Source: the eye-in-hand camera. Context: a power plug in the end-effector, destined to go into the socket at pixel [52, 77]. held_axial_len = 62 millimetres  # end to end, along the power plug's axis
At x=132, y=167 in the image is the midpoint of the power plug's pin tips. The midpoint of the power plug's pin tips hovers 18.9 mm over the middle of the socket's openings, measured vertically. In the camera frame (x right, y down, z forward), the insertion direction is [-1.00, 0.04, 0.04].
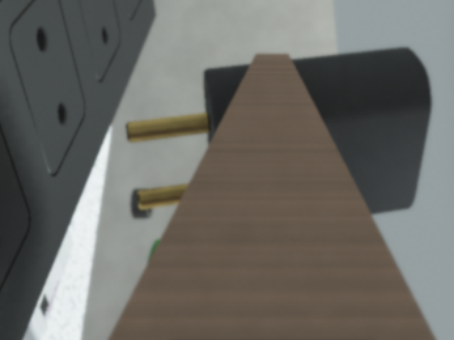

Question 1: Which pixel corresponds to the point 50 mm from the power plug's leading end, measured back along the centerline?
x=355, y=137
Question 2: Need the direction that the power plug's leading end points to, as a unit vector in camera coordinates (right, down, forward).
[-0.98, 0.12, -0.17]
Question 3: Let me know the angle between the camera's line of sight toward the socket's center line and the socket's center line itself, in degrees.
69°
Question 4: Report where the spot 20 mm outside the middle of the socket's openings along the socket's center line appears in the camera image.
x=141, y=74
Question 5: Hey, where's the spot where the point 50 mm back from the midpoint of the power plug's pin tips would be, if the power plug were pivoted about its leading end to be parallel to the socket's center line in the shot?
x=367, y=160
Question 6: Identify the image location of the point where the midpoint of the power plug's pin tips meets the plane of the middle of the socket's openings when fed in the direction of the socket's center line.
x=45, y=170
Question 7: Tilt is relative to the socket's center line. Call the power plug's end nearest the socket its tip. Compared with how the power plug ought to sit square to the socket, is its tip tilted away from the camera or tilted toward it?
Toward it
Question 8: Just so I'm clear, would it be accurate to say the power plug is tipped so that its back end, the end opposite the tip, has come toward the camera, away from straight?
No
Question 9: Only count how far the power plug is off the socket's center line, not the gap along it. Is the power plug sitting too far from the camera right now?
No
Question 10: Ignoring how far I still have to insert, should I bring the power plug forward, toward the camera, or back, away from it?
I should bring it back.
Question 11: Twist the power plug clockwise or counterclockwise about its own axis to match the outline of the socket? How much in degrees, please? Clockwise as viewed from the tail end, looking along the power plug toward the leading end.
Clockwise, 4°
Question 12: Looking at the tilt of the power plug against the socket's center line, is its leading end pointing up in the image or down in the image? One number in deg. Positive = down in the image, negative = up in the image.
5
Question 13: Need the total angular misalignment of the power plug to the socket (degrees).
13°
